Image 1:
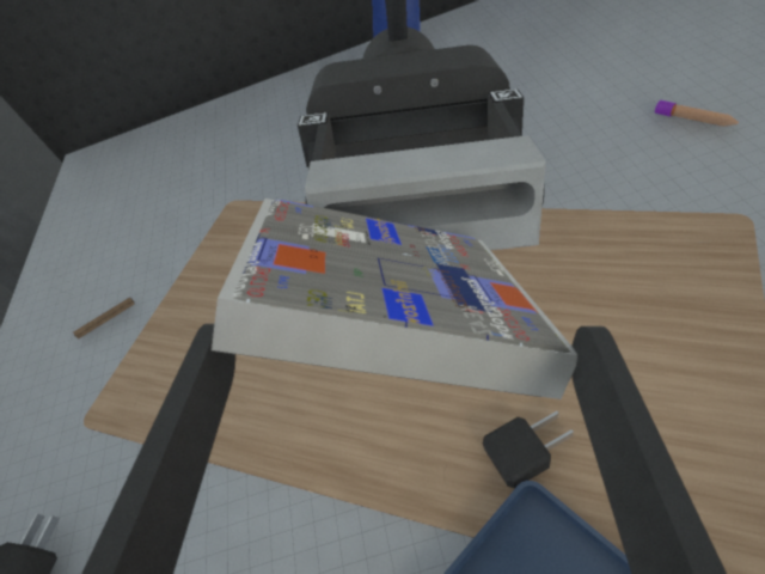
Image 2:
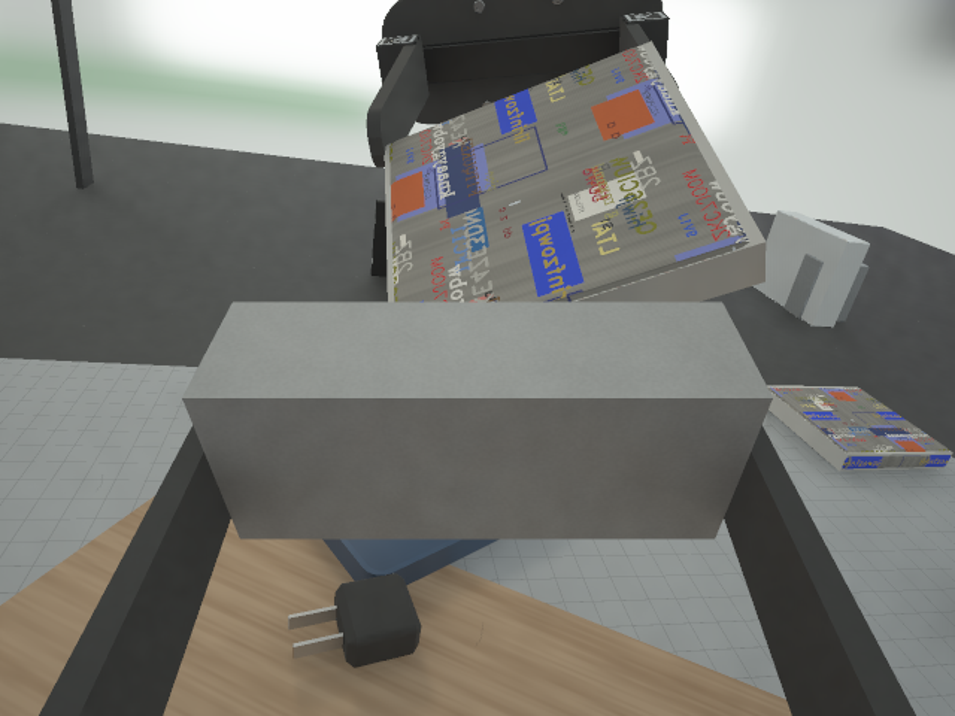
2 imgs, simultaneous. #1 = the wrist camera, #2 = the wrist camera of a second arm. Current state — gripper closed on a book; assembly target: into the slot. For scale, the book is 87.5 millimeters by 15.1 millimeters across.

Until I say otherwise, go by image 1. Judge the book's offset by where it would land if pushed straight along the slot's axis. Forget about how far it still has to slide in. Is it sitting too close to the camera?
No

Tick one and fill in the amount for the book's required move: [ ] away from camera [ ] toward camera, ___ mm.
Toward camera, 1.8 mm

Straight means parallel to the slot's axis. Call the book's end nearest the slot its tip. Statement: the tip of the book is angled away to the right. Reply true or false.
false

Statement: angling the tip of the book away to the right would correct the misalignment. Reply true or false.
true

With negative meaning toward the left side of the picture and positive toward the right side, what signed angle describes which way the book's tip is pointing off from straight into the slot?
-6°

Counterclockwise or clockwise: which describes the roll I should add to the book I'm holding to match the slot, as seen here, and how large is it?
Counterclockwise, 20°.

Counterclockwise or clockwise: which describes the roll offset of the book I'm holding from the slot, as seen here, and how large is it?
Clockwise, 20°.

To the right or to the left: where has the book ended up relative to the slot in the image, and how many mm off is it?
To the left, 21.3 mm

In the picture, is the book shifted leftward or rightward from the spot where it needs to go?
It's shifted leftward.

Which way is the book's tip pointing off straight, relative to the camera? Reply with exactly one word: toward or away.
away

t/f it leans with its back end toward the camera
true

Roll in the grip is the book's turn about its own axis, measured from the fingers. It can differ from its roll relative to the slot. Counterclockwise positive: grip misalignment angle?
-14°
